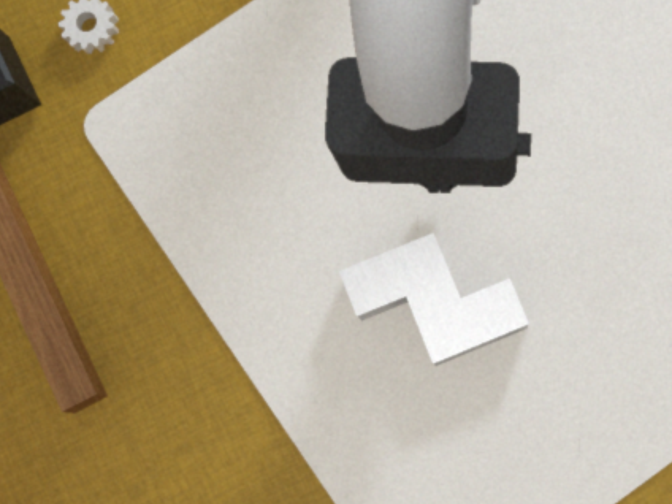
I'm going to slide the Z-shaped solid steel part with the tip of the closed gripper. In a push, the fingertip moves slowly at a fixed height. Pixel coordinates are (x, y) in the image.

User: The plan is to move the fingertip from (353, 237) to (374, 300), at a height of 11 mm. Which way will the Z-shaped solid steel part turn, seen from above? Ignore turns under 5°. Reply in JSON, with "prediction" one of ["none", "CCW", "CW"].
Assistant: {"prediction": "CCW"}
